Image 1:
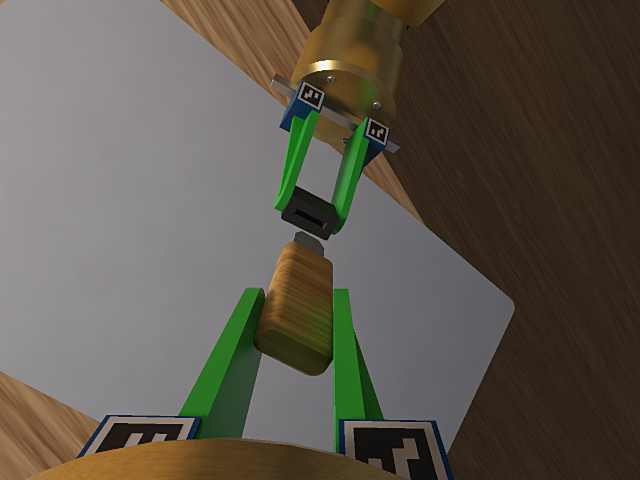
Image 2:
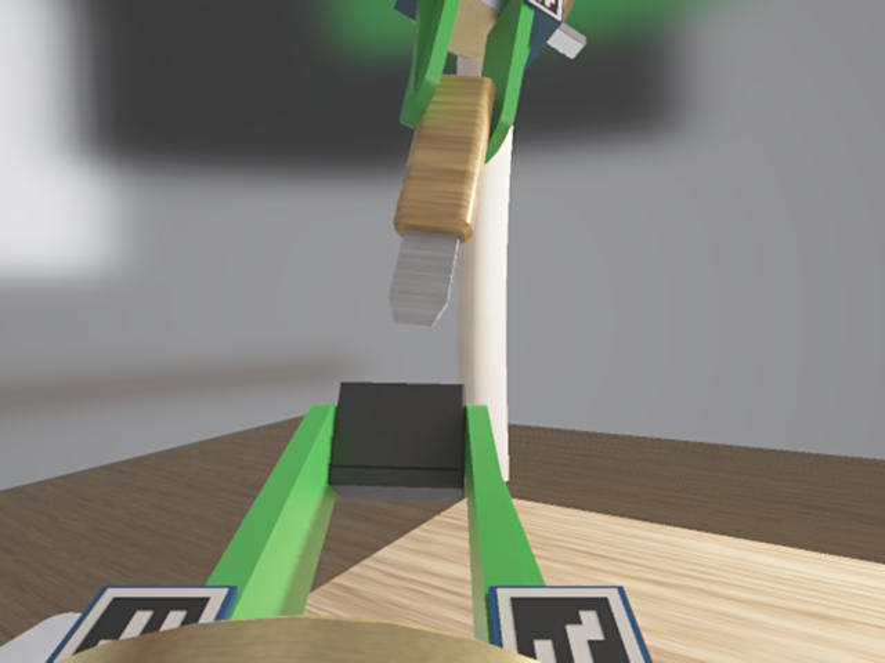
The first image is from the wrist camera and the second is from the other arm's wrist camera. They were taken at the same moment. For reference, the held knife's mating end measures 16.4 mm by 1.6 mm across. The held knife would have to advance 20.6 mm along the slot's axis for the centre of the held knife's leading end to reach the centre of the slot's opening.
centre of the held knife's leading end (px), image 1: (310, 236)
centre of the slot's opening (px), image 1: (310, 219)
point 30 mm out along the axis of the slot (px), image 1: (313, 240)
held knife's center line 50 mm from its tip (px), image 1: (303, 279)
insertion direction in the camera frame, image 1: [-0.08, -0.39, 0.92]
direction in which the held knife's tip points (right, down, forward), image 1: [0.02, -0.33, 0.94]
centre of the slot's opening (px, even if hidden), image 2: (405, 394)
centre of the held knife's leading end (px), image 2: (412, 325)
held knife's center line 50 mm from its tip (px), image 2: (441, 186)
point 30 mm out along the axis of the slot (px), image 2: (413, 292)
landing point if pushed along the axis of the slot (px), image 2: (407, 397)
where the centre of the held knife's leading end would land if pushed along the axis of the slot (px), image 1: (308, 221)
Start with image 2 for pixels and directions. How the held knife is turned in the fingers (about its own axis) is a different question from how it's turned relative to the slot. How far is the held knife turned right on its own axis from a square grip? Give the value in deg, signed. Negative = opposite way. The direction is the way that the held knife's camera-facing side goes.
-30.3
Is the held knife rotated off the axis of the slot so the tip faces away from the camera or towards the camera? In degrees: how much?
away, 1.1°
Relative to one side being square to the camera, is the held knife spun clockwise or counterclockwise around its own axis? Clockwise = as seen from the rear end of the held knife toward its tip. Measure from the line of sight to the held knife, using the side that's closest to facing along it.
clockwise
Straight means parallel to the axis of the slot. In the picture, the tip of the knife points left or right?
left
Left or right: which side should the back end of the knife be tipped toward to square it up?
Left
